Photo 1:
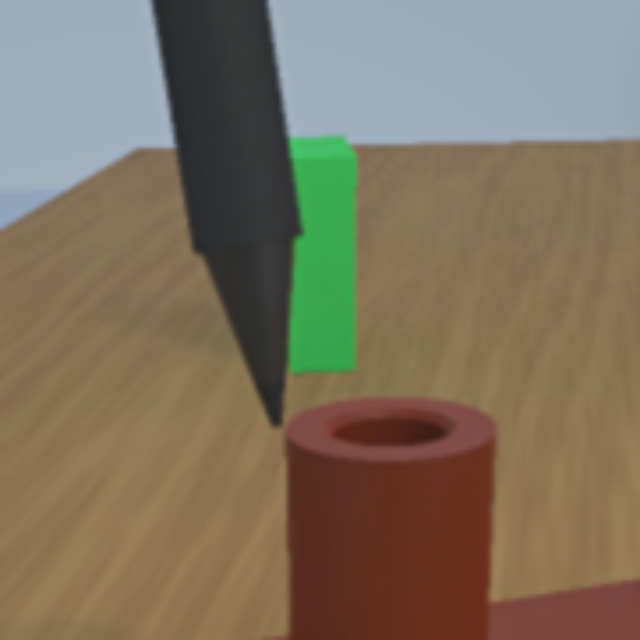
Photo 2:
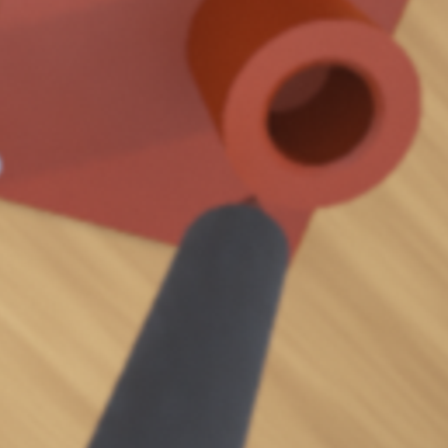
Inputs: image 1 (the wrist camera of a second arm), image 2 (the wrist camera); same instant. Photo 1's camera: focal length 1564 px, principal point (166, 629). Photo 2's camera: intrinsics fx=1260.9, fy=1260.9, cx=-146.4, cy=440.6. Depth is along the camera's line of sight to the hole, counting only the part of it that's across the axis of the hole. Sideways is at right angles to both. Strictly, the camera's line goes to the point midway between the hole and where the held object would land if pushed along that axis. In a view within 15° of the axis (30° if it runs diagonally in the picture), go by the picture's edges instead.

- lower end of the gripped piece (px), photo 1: (277, 427)
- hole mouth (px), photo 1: (390, 426)
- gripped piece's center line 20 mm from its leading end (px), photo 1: (248, 246)
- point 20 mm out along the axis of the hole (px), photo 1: (392, 245)
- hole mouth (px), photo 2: (321, 118)
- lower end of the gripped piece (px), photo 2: (252, 200)
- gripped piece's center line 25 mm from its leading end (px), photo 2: (228, 271)
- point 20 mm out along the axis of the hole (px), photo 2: (358, 167)
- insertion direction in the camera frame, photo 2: [0.12, -0.49, 0.86]
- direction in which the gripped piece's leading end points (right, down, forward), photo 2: [0.36, -0.47, 0.81]
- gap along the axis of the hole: 0.3 mm
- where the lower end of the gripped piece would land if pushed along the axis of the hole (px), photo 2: (252, 199)
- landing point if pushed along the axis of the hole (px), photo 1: (277, 429)
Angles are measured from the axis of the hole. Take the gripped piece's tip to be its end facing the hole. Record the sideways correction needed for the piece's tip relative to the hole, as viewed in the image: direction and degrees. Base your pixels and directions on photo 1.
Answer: Left, 8.2°
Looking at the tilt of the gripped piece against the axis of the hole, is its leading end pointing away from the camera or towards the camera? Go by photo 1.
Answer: towards
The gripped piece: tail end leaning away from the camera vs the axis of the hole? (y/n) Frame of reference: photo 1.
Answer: yes
